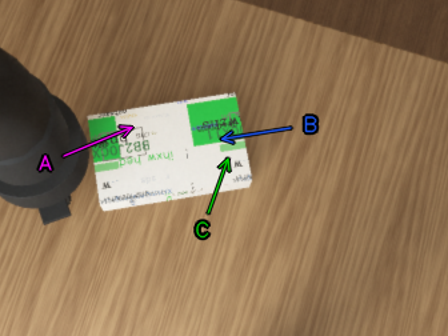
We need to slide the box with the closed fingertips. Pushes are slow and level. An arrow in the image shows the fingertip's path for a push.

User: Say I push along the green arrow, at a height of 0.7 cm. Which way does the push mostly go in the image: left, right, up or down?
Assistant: up

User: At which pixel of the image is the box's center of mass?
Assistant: [169, 151]

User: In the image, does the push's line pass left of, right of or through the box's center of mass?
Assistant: Right of it

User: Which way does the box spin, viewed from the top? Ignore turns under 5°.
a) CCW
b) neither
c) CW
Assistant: a
